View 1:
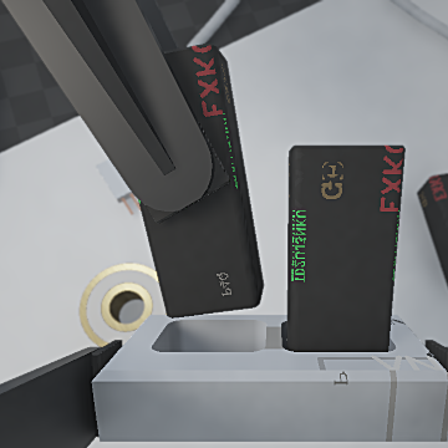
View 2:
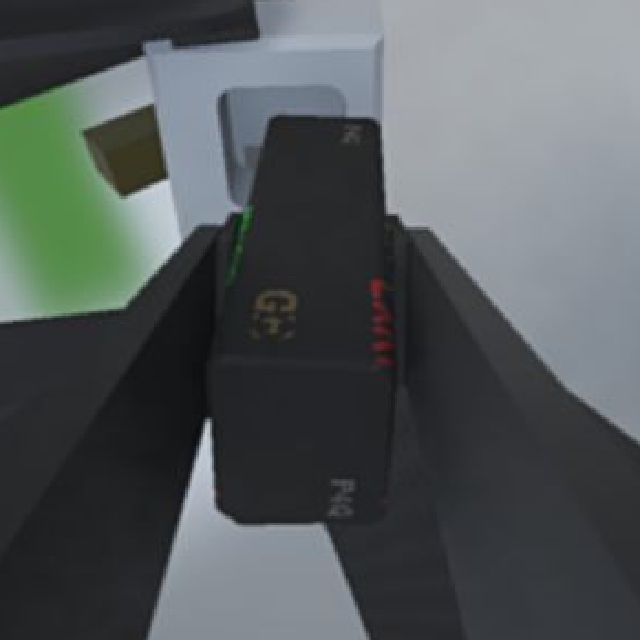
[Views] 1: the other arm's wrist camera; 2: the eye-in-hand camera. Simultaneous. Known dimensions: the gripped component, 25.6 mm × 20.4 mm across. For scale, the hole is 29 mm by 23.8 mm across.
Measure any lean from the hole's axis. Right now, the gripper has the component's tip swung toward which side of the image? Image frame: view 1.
Right

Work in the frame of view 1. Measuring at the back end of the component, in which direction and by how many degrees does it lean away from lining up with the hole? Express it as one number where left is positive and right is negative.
+9°

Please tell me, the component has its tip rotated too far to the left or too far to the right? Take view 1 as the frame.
Too far to the right.

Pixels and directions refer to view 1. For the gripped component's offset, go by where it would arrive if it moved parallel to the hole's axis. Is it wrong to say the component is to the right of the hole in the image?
No

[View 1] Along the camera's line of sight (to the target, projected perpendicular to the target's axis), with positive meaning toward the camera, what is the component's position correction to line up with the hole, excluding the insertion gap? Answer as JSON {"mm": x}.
{"mm": 7}
